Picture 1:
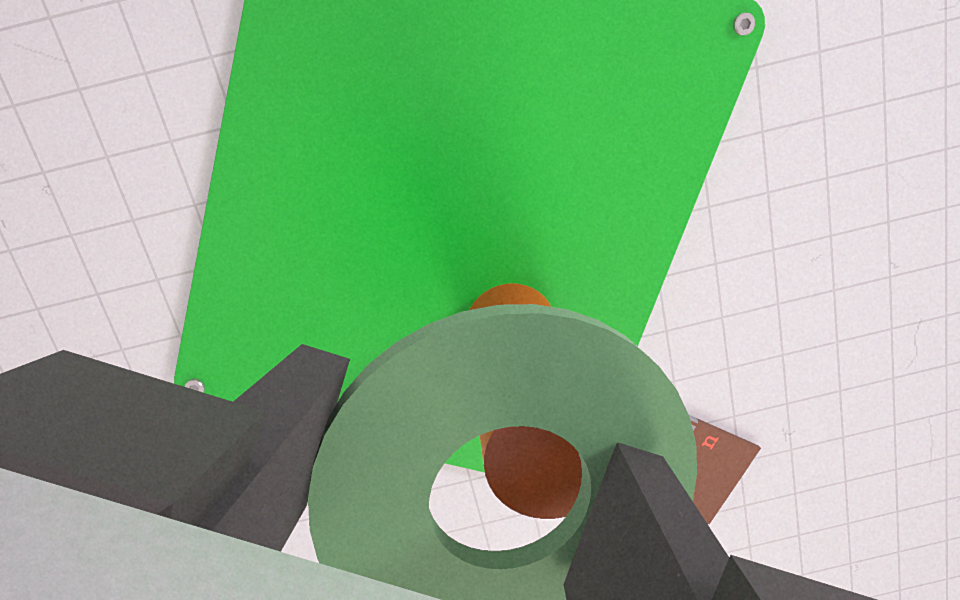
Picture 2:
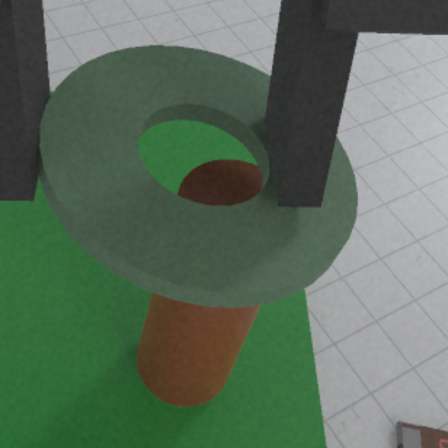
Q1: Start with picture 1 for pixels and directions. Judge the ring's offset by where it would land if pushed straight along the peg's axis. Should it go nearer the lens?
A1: No
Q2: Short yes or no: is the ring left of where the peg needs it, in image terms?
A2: Yes
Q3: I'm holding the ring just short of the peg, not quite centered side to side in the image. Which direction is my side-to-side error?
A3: Leftward.
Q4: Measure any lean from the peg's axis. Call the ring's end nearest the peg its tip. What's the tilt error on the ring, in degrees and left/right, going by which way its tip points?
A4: 6° left
